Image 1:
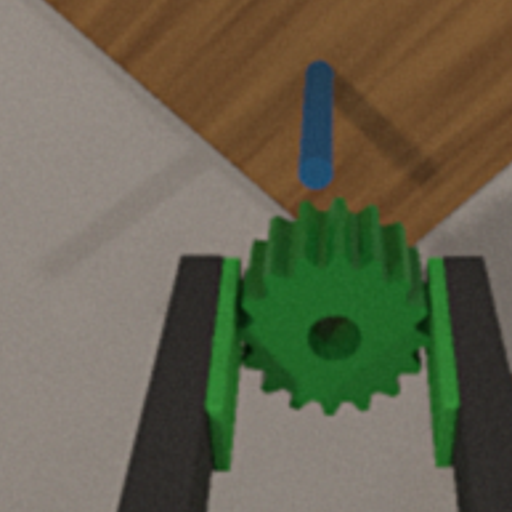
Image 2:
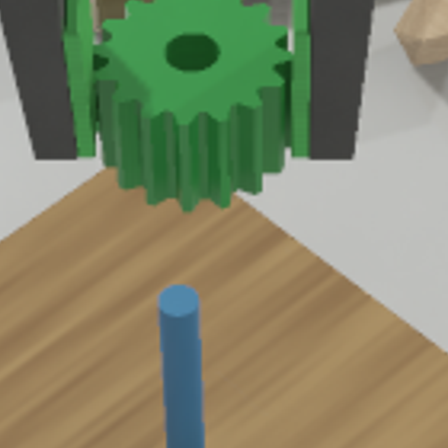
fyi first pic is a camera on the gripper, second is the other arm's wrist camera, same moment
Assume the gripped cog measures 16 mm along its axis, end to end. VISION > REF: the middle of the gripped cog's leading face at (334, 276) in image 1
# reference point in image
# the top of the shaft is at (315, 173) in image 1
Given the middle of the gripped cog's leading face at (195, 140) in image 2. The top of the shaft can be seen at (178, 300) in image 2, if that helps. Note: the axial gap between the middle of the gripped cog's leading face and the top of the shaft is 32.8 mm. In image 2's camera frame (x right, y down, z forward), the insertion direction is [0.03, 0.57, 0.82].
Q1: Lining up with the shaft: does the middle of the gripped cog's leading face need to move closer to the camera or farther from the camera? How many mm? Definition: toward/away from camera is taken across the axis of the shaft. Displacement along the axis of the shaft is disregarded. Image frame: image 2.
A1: Farther, 1 mm
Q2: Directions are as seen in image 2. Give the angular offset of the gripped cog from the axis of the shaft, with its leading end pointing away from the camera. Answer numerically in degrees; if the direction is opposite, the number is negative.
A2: 0
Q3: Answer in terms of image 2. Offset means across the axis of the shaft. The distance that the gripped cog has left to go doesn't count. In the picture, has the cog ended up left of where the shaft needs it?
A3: No
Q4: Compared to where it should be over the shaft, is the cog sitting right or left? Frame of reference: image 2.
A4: right
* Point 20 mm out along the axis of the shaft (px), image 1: (313, 229)
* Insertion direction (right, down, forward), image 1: [-0.10, -0.49, 0.86]
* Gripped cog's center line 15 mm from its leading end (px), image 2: (192, 56)
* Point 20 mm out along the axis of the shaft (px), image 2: (173, 203)
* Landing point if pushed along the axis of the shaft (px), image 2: (201, 304)
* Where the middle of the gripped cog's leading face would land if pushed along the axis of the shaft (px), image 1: (335, 177)
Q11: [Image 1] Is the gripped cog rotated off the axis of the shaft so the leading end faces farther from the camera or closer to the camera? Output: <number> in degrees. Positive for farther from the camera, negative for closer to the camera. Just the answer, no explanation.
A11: 0
